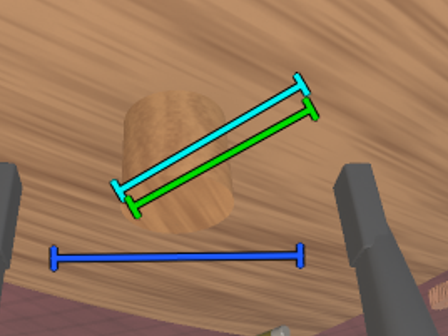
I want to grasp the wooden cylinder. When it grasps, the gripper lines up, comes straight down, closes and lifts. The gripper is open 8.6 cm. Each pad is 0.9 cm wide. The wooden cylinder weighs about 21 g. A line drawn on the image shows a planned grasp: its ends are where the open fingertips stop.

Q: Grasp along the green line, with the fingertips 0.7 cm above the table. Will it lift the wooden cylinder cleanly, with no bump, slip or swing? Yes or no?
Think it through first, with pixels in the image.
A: Open fingertips: (132, 207) and (310, 109)
Way in: clear.
The fingers overlap it by 2.7 cm from their tips.
They meet a corner or a slope.
That's too steep for friction to hold.
Answer: No
